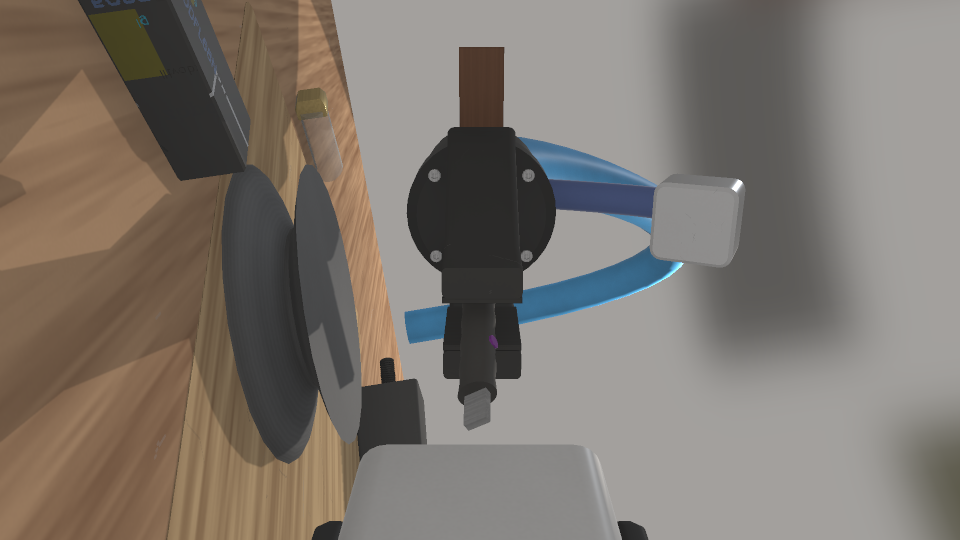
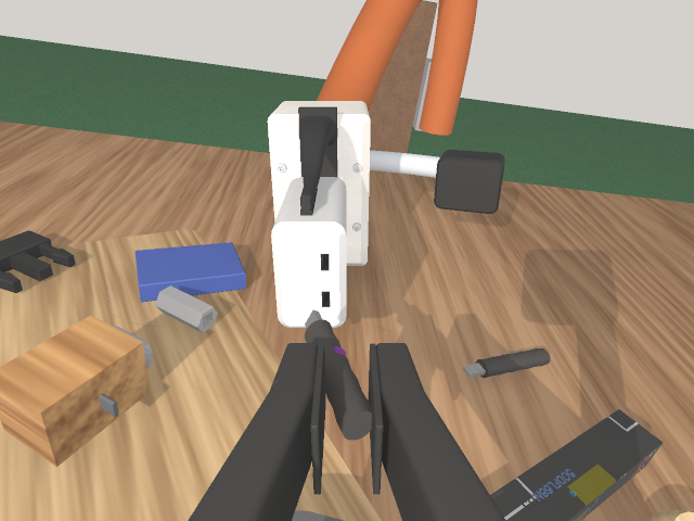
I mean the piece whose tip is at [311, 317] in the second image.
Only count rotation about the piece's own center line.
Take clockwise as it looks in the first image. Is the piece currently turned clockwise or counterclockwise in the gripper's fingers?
Counterclockwise
